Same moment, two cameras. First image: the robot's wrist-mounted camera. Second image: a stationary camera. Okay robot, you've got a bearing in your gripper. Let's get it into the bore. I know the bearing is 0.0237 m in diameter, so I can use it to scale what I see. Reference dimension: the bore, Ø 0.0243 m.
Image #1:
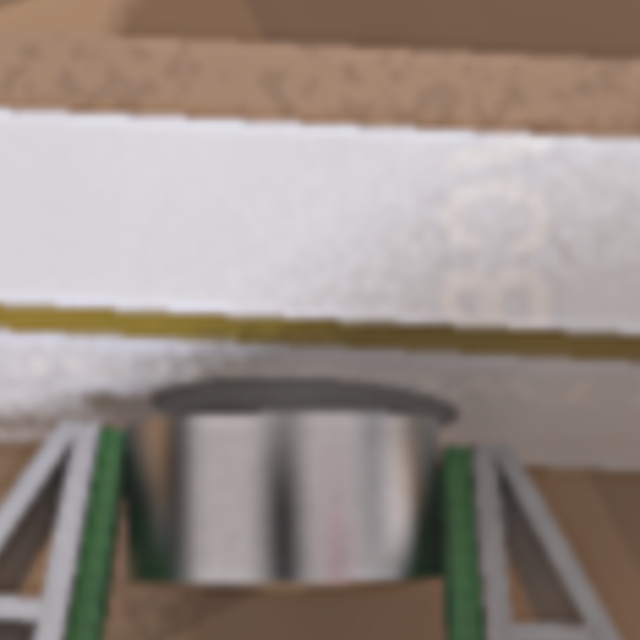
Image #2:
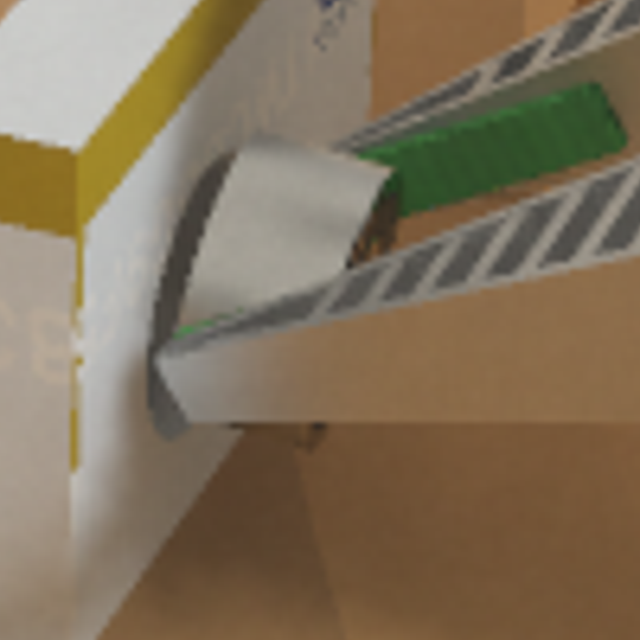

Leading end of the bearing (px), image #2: (217, 269)
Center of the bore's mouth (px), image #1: (304, 409)
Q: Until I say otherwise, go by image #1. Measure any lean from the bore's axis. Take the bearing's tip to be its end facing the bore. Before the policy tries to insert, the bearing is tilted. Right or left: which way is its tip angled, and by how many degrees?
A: Left, 3.7 degrees
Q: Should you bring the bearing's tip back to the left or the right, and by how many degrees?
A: The right, 3.7°
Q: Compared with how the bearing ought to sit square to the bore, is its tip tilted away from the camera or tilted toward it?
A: Toward it
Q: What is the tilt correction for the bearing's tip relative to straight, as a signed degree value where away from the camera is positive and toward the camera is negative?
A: +7.6°
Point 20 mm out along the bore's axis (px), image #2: (439, 350)
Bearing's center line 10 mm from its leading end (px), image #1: (283, 559)
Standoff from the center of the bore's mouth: 1.9 mm
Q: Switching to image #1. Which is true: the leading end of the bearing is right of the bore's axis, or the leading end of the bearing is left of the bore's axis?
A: Left
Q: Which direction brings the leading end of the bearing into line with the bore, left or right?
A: Right
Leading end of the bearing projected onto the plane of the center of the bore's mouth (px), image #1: (282, 398)
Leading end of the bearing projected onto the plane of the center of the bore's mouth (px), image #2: (195, 264)
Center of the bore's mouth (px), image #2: (201, 295)
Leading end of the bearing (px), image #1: (281, 423)
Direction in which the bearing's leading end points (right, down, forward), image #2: [-0.89, -0.29, 0.35]
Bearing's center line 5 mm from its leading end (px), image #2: (277, 287)
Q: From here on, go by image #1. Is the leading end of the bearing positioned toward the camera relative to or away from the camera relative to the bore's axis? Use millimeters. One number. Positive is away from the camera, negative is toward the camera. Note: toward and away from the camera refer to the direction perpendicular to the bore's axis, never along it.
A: -4.0
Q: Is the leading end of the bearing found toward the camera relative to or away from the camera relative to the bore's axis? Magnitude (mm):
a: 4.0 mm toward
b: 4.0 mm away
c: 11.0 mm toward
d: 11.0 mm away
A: a
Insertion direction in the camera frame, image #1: [0.05, -0.93, 0.36]
